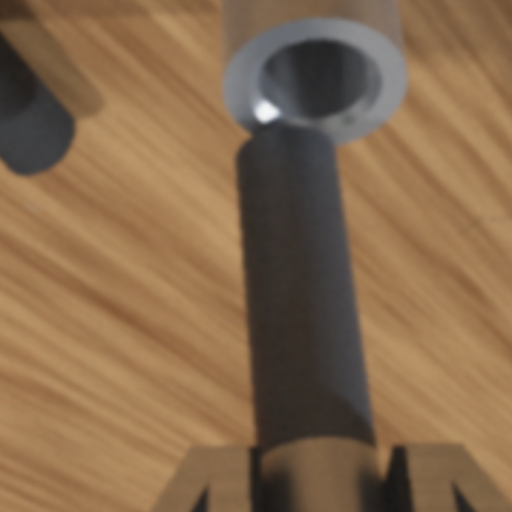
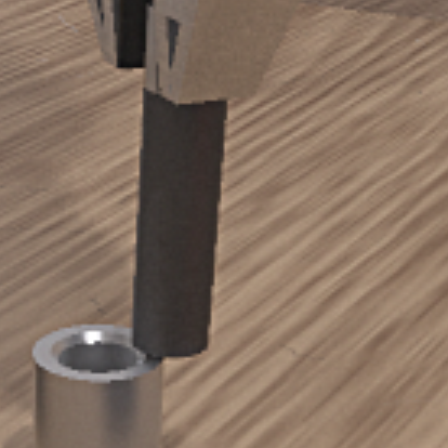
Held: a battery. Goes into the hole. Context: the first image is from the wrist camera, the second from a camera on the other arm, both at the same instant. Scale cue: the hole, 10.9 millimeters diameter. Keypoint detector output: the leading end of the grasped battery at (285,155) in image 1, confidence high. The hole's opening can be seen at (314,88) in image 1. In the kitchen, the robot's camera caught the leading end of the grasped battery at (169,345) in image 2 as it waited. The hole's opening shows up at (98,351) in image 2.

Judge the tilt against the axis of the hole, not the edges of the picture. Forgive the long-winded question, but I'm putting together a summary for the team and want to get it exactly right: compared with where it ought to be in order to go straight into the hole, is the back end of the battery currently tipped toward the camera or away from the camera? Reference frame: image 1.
Away

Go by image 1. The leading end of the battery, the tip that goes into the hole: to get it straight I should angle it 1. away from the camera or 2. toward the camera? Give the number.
1

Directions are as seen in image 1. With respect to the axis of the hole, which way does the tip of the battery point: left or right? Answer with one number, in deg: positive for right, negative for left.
-2

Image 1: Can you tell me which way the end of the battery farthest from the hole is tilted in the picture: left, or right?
Right

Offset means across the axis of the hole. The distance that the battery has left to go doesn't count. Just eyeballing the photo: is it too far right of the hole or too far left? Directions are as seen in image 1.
It's too far left.

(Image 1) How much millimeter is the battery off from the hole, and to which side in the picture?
3.4 mm to the left

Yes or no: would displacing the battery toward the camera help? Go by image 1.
Yes

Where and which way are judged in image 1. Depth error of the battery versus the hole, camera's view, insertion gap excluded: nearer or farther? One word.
farther
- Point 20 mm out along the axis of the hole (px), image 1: (328,255)
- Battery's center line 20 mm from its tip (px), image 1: (303,323)
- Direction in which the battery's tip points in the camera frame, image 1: [-0.05, -0.83, 0.56]
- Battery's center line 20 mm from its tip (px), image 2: (178,198)
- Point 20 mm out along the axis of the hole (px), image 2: (101,207)
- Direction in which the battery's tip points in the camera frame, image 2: [-0.01, 0.87, 0.50]
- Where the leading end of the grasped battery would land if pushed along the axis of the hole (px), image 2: (169,348)
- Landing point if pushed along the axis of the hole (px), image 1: (285,152)

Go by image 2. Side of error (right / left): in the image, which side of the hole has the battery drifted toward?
Right

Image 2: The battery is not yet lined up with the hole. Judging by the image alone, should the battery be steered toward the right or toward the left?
Toward the left
